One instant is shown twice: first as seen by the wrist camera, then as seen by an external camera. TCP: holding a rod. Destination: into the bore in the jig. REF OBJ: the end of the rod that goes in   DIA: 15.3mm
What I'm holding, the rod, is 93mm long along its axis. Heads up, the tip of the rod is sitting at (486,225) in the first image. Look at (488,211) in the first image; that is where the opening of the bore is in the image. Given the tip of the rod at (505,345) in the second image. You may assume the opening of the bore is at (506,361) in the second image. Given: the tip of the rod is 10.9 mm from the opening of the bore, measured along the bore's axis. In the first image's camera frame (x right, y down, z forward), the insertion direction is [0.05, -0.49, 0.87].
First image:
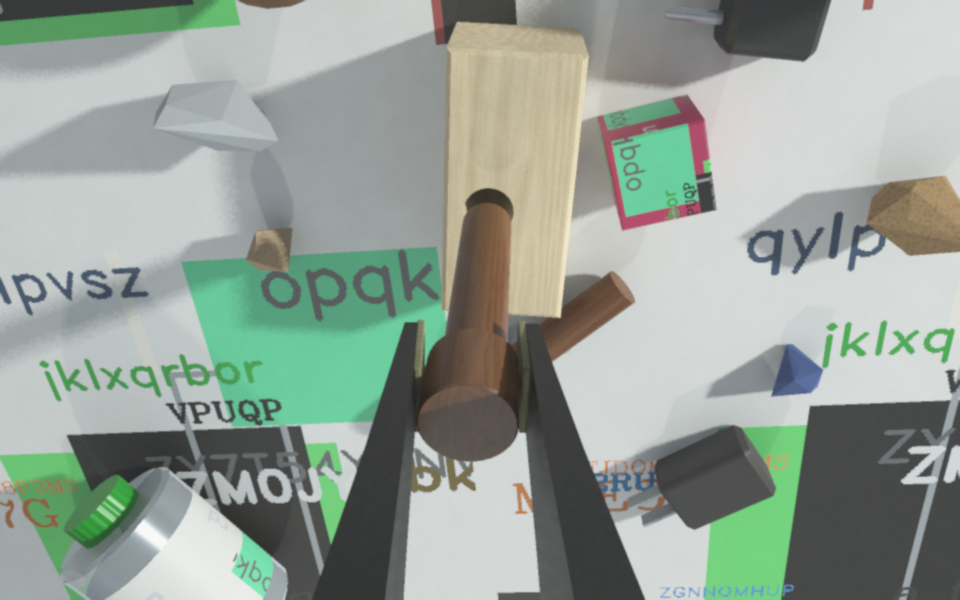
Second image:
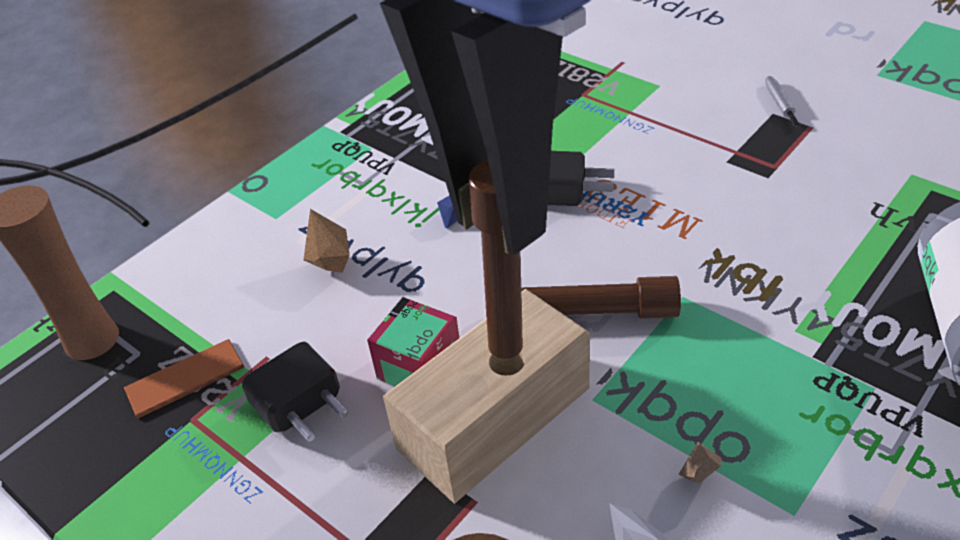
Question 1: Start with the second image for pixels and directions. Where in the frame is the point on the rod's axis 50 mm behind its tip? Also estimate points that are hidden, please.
(501,261)
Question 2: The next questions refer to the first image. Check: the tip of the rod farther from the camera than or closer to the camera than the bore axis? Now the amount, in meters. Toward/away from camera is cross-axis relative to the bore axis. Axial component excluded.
0.000 m
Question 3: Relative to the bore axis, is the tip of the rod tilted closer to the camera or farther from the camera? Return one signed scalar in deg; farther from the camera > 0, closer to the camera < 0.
-2
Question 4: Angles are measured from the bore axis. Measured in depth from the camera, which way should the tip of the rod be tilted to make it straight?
Away from the camera
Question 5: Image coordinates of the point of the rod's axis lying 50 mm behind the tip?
(478,312)
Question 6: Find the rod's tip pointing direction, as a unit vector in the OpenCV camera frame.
[0.05, -0.53, 0.85]
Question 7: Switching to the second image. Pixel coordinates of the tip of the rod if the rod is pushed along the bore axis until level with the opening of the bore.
(506,361)
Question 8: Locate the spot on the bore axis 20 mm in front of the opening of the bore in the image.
(504,331)
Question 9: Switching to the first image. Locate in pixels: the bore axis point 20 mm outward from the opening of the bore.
(486,237)
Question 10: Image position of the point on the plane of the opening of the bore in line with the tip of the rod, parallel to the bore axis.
(488,211)
